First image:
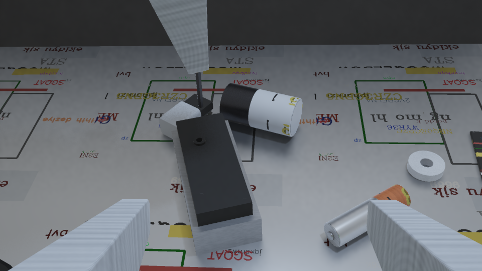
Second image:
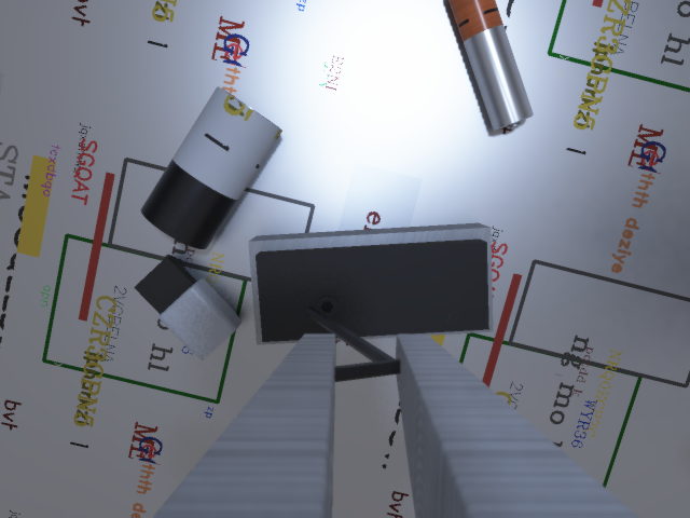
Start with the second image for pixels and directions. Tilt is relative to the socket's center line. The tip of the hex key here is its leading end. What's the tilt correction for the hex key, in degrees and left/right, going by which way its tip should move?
22° right
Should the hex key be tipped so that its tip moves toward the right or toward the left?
Its tip should move toward the right.
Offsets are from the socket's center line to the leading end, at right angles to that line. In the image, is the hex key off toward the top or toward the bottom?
Top
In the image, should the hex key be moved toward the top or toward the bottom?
Bottom
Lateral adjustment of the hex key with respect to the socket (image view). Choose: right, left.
Right
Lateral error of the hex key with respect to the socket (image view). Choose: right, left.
Left
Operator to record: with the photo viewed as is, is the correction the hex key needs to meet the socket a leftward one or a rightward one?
Rightward
